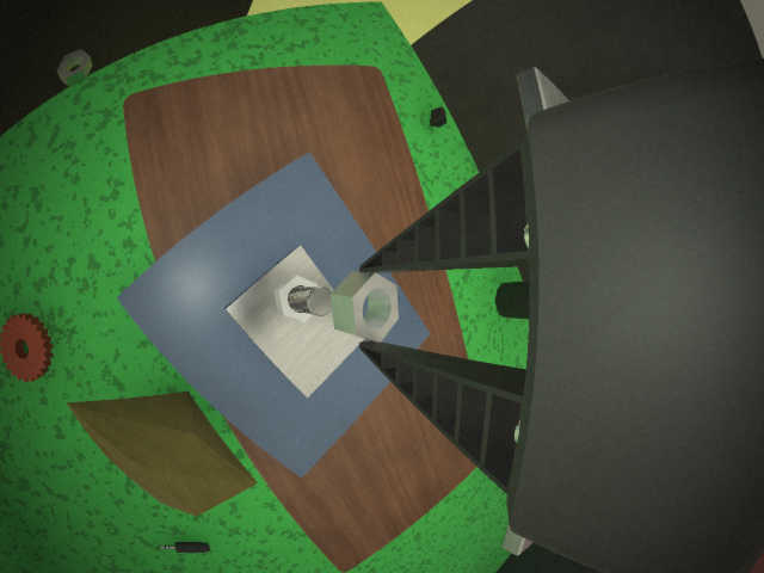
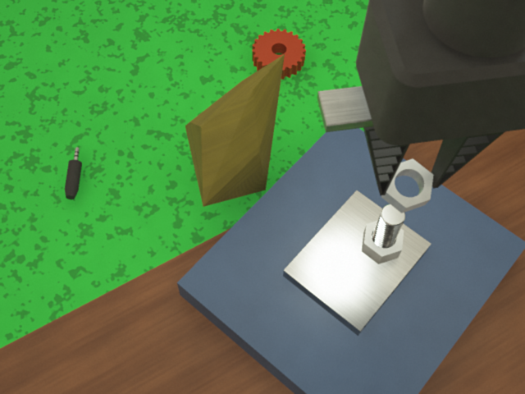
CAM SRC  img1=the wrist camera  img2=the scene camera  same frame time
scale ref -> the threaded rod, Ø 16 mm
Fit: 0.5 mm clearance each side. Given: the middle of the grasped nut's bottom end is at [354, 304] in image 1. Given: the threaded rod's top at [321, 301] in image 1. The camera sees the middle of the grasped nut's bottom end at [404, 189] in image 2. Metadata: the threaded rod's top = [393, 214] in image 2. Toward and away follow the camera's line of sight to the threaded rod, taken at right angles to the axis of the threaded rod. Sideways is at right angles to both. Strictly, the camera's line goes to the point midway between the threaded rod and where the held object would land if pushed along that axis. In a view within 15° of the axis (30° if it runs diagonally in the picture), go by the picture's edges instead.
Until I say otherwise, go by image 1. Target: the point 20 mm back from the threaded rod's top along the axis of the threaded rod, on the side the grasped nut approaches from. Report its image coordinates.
[338, 303]
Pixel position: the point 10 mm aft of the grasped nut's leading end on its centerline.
[371, 307]
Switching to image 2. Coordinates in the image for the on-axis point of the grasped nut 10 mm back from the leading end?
[408, 184]
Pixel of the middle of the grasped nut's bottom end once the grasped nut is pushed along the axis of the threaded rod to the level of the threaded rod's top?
[393, 215]
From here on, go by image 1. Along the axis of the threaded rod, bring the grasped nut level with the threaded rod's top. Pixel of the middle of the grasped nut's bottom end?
[323, 301]
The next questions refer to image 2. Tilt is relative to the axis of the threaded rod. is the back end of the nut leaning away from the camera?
no
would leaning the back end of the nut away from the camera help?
yes
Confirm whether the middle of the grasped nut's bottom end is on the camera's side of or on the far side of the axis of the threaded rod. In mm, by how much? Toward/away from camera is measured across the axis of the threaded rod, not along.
1.0 mm to the camera's side
